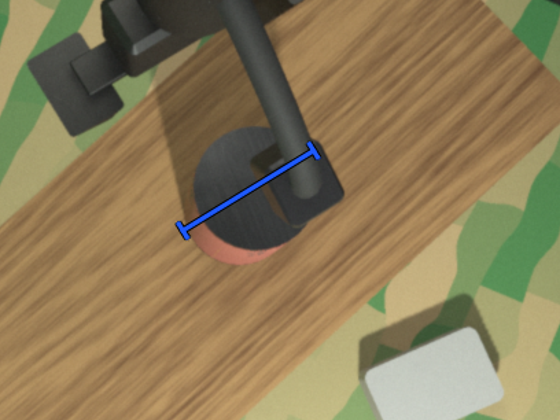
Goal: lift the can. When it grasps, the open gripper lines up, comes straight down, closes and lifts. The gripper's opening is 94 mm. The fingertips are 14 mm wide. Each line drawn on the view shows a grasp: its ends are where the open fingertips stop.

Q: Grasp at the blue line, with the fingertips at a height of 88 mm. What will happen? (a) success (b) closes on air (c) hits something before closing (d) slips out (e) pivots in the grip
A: a
